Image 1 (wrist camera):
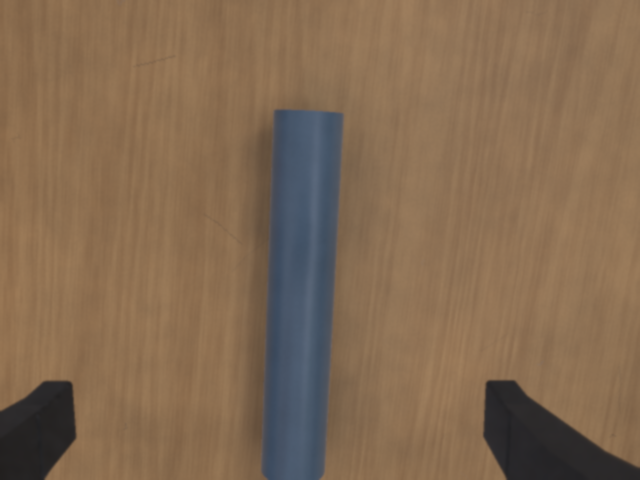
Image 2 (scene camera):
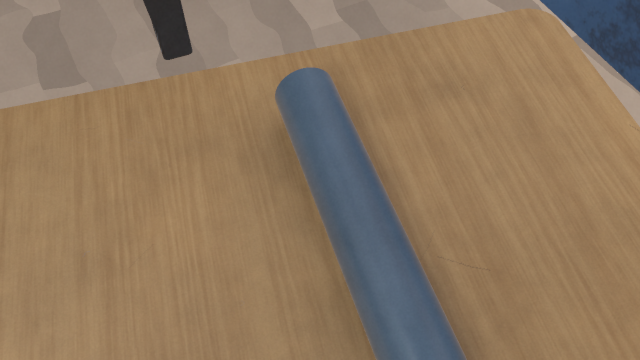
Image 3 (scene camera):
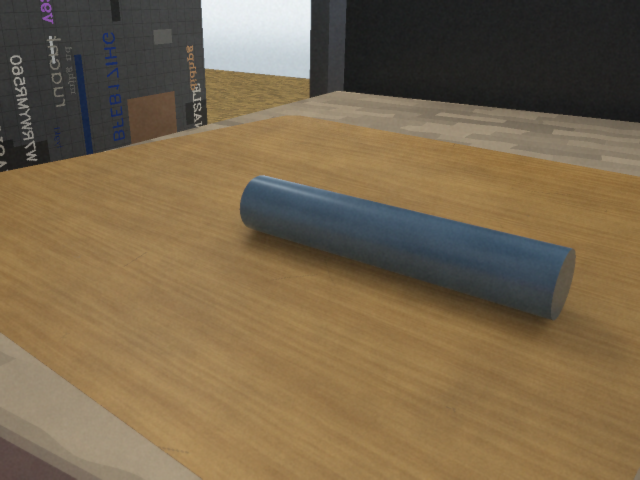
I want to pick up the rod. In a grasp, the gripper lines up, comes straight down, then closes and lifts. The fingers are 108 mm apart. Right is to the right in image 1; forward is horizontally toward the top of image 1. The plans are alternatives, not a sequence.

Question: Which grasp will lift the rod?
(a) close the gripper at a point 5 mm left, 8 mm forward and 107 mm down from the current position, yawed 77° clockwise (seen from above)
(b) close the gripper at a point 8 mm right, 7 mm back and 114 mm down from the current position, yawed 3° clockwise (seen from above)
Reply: (b)

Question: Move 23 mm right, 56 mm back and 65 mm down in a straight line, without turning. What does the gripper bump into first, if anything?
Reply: Nothing

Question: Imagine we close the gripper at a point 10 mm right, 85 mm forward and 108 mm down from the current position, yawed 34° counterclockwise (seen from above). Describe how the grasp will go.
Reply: It slips out as the fingers close.

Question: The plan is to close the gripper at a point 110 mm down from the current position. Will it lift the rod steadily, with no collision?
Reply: Yes

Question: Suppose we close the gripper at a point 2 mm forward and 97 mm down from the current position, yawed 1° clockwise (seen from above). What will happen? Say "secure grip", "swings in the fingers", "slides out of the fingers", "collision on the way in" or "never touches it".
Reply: slides out of the fingers

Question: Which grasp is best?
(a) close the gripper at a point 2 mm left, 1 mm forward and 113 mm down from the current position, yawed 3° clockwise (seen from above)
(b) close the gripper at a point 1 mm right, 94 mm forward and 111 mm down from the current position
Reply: (a)

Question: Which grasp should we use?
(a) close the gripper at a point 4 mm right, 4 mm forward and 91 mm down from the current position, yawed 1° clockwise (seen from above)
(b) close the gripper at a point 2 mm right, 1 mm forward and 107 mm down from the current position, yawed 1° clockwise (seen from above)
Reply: (b)

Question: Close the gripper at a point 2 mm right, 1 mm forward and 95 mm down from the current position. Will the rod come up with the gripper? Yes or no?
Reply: No
